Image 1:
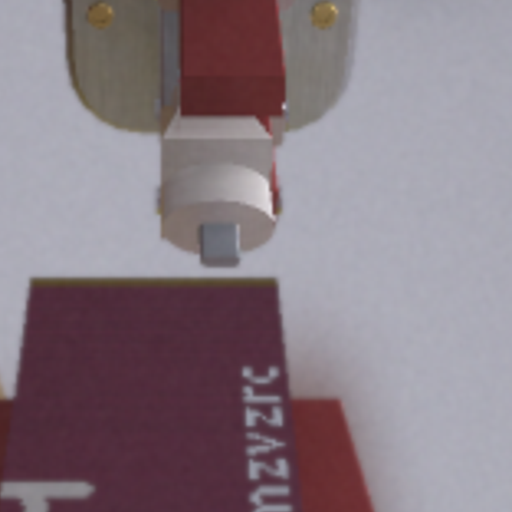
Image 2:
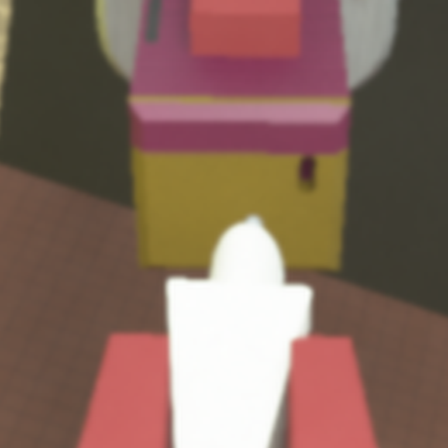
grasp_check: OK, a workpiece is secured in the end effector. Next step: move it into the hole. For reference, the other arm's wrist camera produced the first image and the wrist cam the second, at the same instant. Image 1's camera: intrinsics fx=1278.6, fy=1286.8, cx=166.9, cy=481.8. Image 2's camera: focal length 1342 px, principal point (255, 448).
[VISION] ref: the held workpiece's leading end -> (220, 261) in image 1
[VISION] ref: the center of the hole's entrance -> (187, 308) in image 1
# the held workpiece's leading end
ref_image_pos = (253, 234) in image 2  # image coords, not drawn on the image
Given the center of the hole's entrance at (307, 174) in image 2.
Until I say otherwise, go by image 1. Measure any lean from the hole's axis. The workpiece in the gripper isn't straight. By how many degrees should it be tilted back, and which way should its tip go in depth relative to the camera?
4.4°, tip away from the camera
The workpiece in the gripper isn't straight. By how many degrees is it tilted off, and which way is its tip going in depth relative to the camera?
4.4°, tip toward the camera
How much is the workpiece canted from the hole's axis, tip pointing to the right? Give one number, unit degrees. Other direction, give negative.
+0.4
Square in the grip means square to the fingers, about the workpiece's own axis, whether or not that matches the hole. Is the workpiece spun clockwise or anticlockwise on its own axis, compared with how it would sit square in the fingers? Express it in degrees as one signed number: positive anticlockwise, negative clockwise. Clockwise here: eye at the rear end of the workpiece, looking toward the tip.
0.0
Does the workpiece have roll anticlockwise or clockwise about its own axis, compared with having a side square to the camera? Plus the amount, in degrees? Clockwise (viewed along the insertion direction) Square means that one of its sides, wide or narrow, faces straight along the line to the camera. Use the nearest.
anticlockwise, 5.2°
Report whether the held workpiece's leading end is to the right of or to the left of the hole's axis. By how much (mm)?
right, 3.7 mm
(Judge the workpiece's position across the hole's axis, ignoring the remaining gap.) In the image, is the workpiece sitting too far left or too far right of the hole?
Right
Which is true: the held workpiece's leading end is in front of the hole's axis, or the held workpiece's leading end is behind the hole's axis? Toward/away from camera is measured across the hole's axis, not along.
behind
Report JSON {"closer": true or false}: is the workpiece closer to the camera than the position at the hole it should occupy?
{"closer": false}
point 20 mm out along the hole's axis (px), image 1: (185, 202)
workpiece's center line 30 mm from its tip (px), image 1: (212, 148)
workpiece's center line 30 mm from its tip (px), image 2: (227, 424)
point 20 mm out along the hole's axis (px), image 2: (312, 275)
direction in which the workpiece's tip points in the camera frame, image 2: [0.08, -0.70, 0.71]
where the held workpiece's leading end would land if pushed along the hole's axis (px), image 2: (253, 144)
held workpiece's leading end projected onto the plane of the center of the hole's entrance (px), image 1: (226, 360)
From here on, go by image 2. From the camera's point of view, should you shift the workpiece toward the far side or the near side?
The far side
